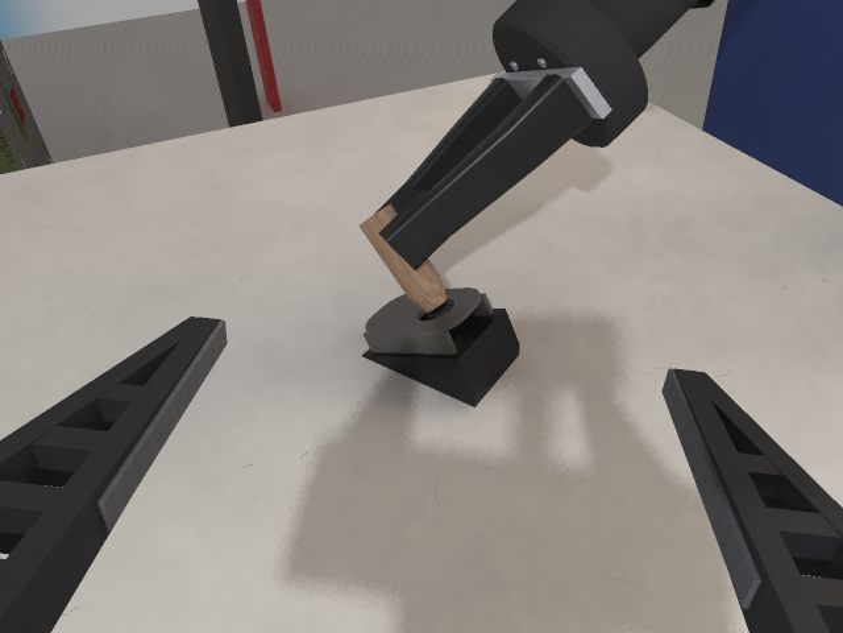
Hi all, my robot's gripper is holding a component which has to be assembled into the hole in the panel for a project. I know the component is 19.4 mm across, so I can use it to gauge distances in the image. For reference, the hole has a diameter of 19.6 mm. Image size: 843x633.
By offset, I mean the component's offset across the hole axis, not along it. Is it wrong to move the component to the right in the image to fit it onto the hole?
Yes
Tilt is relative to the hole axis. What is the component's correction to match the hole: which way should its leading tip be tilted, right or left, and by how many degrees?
Left, 10 degrees
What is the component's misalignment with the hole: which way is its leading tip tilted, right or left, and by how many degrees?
Right, 10 degrees
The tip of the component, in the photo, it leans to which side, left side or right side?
right
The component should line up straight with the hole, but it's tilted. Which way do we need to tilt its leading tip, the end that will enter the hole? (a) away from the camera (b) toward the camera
a
